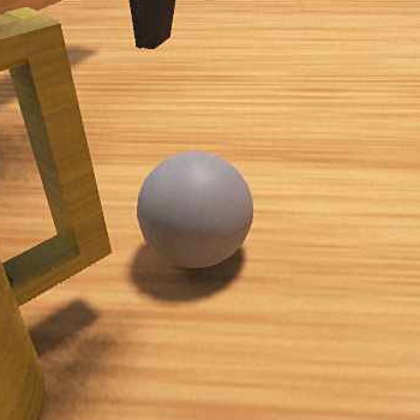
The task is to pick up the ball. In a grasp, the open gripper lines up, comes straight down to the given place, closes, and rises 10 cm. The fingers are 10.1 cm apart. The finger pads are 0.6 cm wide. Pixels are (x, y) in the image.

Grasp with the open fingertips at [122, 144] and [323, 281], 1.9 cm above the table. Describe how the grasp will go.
It's held firmly, and lifts cleanly.
